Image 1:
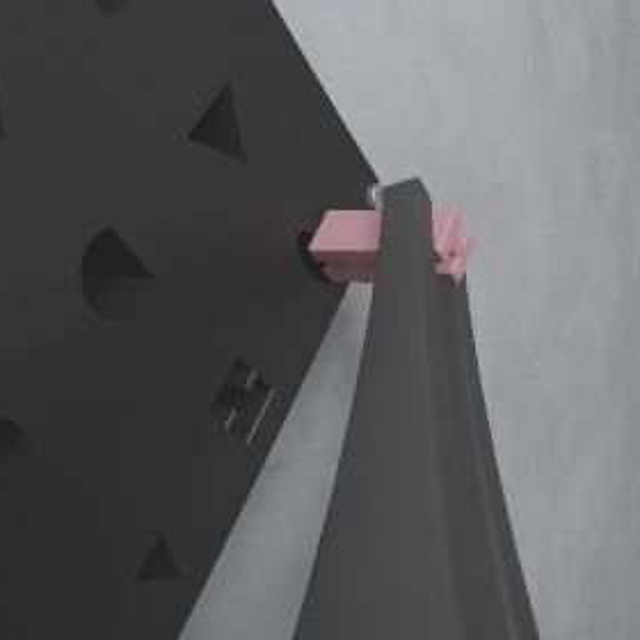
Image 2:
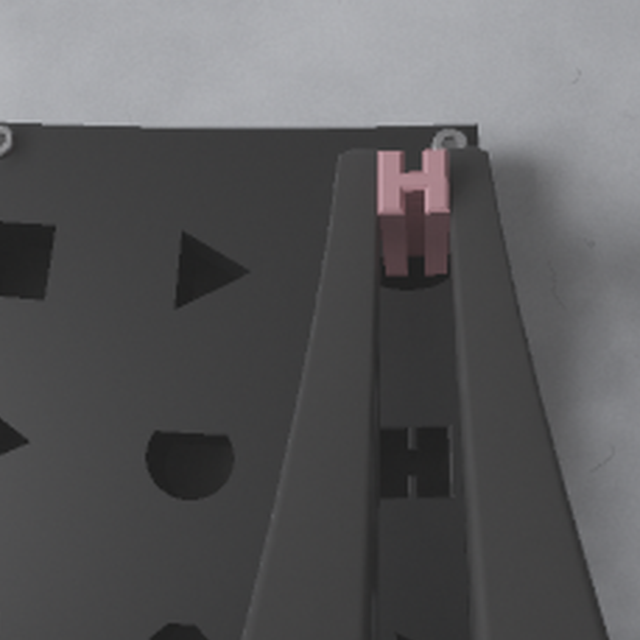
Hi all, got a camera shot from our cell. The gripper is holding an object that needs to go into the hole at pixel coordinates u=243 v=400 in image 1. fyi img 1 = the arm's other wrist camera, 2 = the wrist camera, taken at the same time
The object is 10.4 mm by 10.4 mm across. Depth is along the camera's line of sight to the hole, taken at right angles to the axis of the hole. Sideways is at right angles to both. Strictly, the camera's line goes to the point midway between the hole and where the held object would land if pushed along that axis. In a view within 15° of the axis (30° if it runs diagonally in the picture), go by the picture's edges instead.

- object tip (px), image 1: [327, 246]
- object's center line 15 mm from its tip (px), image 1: [390, 246]
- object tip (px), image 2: [415, 248]
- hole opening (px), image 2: [413, 462]
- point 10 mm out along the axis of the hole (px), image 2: [412, 454]
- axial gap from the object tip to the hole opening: 0.1 mm
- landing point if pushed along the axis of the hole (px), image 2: [415, 248]
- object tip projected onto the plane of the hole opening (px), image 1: [326, 246]
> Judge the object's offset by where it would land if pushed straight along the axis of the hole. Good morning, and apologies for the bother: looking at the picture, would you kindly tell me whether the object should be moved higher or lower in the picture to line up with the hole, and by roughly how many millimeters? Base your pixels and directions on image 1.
Lower, by 31.5 mm
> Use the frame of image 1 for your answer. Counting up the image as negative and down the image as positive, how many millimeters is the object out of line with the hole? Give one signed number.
-31.5 mm
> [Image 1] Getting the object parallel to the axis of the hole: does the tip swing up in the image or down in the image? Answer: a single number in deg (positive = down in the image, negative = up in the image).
0.0
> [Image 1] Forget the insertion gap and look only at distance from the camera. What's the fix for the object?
Move it toward the camera.
